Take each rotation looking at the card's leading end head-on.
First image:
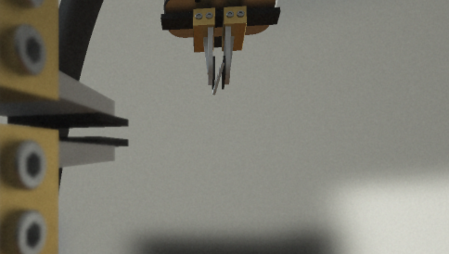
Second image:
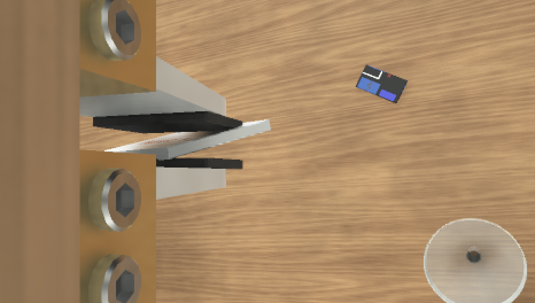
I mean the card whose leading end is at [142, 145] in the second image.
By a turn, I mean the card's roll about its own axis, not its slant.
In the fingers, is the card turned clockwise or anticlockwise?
clockwise
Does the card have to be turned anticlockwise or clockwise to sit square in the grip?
anticlockwise
